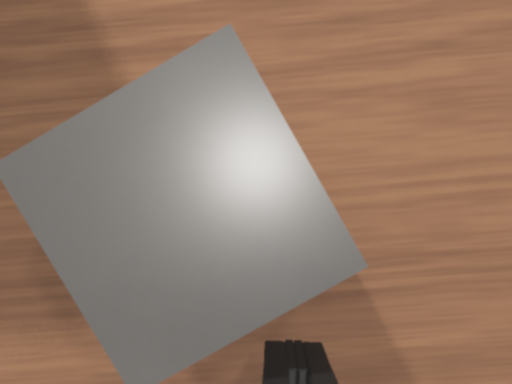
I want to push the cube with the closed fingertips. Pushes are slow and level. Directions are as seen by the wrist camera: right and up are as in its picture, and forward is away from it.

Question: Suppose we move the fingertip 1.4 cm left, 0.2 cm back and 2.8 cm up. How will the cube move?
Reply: It slides along with almost no turn.
